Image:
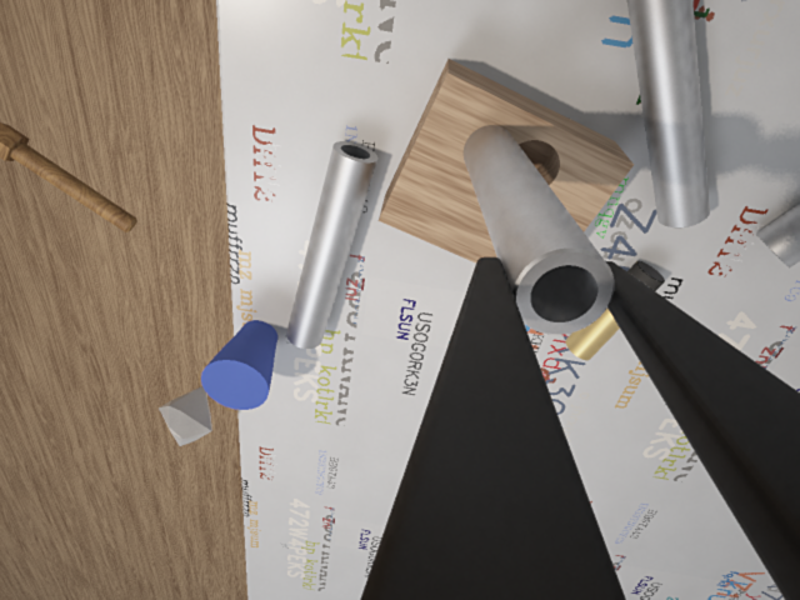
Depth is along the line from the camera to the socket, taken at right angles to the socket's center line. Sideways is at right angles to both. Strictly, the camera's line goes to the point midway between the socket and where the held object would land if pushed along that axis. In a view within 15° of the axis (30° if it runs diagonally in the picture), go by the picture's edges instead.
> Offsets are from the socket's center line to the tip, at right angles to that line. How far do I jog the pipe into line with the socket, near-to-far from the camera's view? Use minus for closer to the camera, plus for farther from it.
+14 mm
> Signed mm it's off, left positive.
16 mm
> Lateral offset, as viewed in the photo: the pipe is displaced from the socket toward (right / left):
Left
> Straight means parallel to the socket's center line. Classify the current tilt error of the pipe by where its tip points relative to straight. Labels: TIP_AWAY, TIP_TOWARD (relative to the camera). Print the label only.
TIP_AWAY
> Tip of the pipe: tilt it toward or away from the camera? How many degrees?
Toward, 3°
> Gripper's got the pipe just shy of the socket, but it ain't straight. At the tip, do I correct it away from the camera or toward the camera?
Toward
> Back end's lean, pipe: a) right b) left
a
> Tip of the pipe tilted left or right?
Left
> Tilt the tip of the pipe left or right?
Right
